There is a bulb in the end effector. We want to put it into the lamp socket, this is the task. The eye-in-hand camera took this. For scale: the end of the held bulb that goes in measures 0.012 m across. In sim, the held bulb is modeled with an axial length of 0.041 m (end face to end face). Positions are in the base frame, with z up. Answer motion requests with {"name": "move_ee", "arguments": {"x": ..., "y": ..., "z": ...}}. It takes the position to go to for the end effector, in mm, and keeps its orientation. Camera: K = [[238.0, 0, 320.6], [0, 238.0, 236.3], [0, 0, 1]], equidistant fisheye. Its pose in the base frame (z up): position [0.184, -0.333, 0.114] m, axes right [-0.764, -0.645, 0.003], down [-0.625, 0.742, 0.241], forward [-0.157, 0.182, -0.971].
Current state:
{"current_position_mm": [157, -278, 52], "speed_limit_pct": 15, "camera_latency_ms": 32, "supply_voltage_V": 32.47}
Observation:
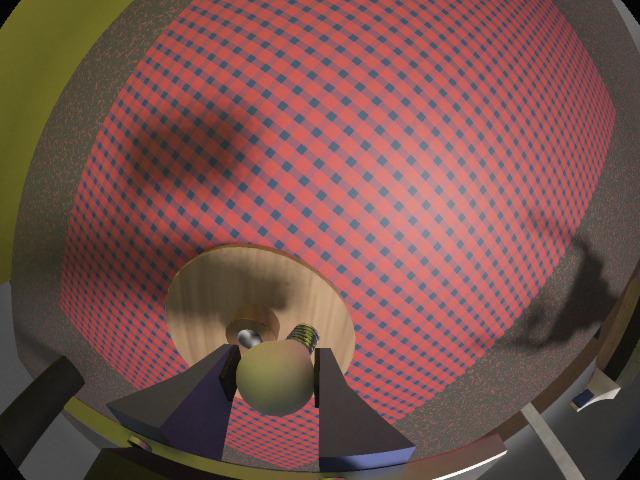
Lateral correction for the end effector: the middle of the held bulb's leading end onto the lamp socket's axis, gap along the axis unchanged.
{"name": "move_ee", "arguments": {"x": 171, "y": -249, "z": 52}}
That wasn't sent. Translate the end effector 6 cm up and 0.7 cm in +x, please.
{"name": "move_ee", "arguments": {"x": 164, "y": -278, "z": 112}}
